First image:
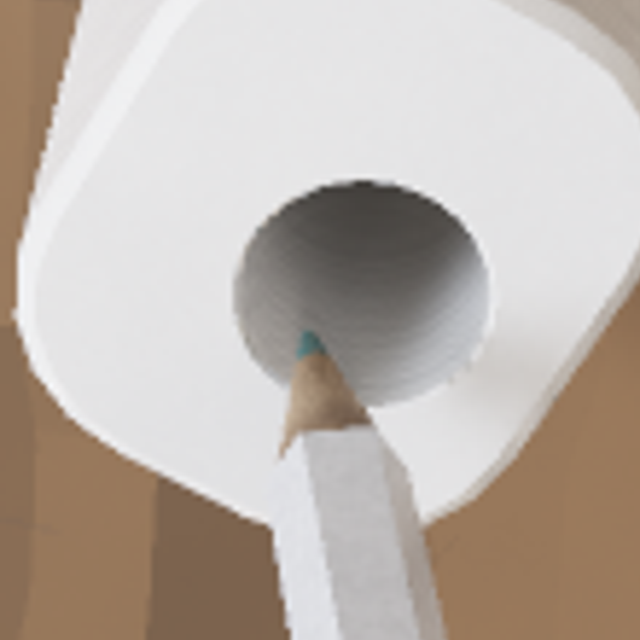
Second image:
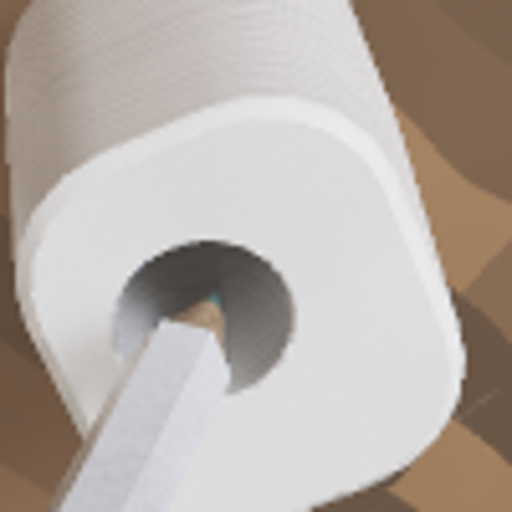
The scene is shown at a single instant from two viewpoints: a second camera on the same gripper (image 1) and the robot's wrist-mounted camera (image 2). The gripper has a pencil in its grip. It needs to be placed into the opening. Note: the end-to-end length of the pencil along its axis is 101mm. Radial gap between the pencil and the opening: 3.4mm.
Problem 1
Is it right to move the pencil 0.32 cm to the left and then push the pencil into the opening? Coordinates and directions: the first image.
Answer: Not yet. That move goes the wrong way. Swing the pencil's back end 10° to the left and 14° toward the viewer, pivoting on its leading end. Shift the pencil 0.32 cm to the right. Then push it straight in.
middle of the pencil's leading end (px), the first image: (308, 334)
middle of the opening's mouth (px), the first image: (364, 298)
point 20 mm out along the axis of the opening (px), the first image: (356, 463)
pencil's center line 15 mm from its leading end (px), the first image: (343, 512)
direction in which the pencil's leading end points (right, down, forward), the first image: [-0.19, -0.64, 0.75]
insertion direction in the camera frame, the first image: [-0.03, -0.43, 0.90]
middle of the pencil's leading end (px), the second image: (215, 298)
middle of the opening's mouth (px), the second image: (203, 324)
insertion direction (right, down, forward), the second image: [0.02, -0.59, 0.80]
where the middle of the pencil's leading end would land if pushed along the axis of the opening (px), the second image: (213, 286)
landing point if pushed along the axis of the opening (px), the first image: (309, 319)
